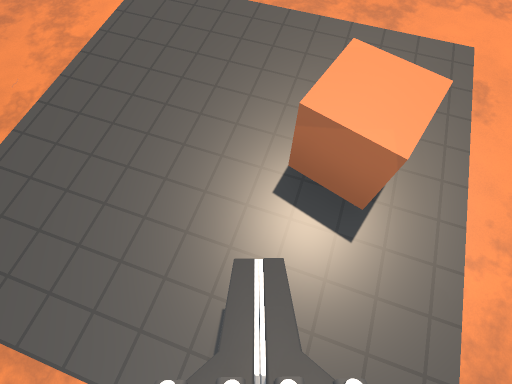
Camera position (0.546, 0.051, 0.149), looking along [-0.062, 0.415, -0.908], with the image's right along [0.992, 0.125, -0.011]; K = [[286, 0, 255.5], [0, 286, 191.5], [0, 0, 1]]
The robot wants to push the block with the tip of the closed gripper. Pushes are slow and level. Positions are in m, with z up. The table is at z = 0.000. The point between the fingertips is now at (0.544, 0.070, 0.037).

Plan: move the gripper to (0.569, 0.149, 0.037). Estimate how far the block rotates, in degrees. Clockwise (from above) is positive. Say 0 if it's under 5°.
23

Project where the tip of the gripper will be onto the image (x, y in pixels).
(328, 113)

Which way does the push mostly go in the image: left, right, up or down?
up

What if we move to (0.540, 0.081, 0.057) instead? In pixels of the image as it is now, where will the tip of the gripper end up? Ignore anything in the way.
(253, 225)

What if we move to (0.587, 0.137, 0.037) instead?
(366, 137)
